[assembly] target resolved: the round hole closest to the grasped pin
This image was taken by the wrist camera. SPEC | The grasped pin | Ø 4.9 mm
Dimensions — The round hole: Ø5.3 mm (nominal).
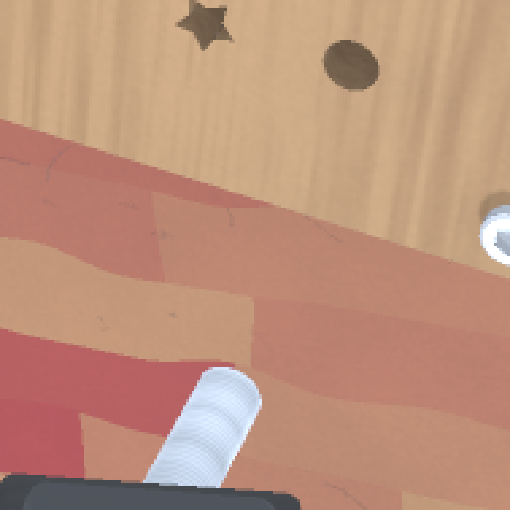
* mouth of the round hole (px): (350,65)
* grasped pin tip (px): (230,393)
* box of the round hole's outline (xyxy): [322, 40, 378, 90]
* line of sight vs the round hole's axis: 36°
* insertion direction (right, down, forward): [0.41, -0.44, 0.80]
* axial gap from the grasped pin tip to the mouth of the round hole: 42.1 mm
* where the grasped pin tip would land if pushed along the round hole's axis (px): (386,98)
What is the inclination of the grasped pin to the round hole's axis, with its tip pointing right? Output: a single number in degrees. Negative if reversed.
0
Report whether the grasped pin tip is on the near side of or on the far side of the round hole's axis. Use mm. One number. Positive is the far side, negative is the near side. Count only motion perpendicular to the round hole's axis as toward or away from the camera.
1.2
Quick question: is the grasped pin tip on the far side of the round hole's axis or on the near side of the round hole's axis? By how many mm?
far side, 1.2 mm
